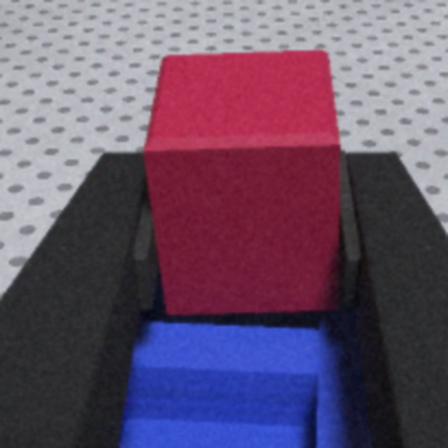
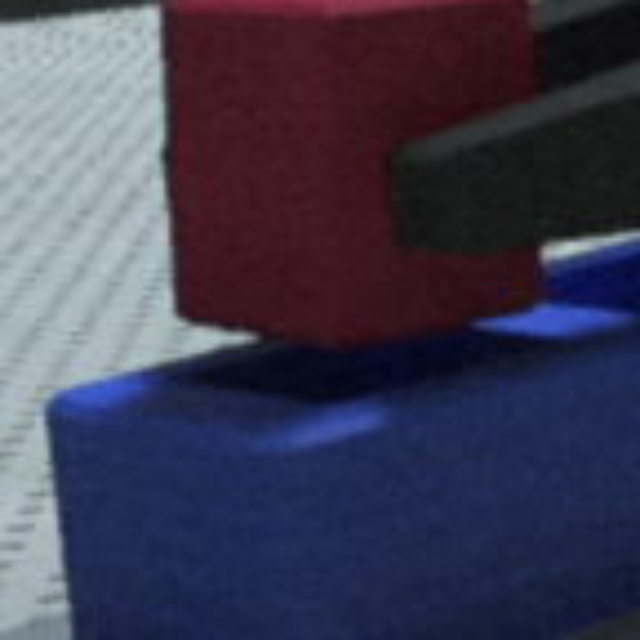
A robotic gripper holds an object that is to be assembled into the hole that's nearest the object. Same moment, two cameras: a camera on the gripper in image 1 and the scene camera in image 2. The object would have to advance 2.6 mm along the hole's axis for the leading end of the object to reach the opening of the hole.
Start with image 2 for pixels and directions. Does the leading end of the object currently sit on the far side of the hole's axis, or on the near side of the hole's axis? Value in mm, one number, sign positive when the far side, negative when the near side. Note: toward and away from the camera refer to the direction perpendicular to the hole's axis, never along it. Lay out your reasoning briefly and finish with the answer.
Image 2: bottom at (358, 319), hole at (366, 358)
Image 1: bottom at (253, 262), hole at (234, 269)
Let g be the gap along the axis, d the offset away from image 2's camera, and s the offset to the right in image 2
s ≈ -0.2 mm
In image 2 it looks 3.1 mm out along the axis: 0.98 g + 0.19 d = 3.1
In image 1 it looks 2.5 mm across the axis (right is positive): 0.75 d - 0.66 s = 2.5
Solving: g = 2.6 mm, d = 3.2 mm
So: 3.2
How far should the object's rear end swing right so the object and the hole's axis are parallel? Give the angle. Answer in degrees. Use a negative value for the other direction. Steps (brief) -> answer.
Bottom at (358, 319)
20 mm back along its center line: (346, 67)
If it were straight, that would be at (327, 69)
The difference has a component of 19.3 px right
At about 12.51 px/mm, that's 19.3 / 12.51 = 1.5 mm
Its rear end leans asin(1.5 / 20) = 4° that way, so its bottom points left
So: -4
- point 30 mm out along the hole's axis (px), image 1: (229, 67)
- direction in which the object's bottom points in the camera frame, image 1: [0.04, 0.80, 0.60]
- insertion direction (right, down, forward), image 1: [0.00, 0.84, 0.55]
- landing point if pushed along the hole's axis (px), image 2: (362, 351)
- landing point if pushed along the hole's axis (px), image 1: (253, 277)
